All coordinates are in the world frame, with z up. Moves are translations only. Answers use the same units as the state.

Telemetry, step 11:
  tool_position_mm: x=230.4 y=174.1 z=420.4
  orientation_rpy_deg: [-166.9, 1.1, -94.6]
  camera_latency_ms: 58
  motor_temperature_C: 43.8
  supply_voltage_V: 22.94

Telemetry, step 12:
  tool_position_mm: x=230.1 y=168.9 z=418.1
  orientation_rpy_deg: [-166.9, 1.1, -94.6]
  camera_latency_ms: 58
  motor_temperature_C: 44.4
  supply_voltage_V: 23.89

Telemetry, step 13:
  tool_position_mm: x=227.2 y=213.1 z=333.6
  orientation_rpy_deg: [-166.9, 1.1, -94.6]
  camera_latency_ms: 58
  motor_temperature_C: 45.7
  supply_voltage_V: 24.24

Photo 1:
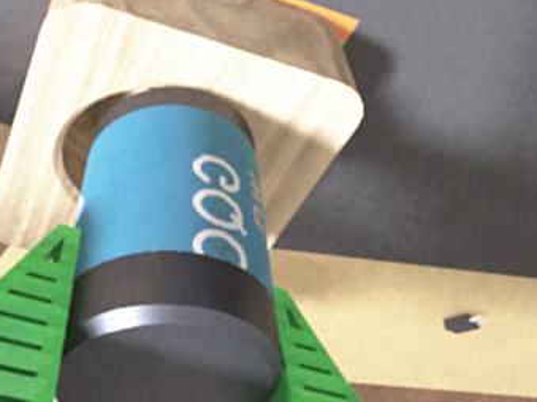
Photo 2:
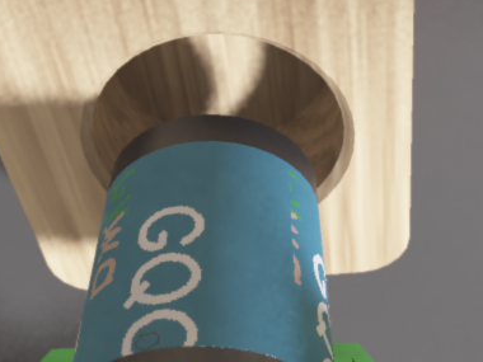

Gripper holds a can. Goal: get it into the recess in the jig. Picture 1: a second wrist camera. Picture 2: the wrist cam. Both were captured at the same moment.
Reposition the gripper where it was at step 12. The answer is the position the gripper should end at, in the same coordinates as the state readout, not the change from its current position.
x=230.1 y=168.9 z=418.1
